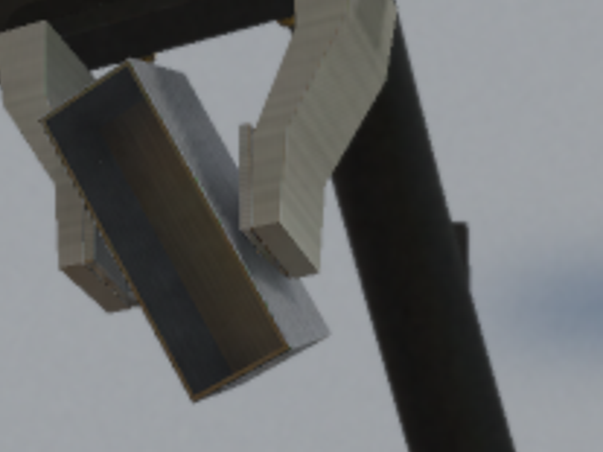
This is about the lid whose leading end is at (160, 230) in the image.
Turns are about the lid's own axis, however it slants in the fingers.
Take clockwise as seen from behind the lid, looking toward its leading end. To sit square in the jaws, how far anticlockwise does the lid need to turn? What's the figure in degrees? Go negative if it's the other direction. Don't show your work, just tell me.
19

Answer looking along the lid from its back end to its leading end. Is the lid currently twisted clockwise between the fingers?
yes

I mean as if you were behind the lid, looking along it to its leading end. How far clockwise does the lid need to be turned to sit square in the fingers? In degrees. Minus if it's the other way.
-19
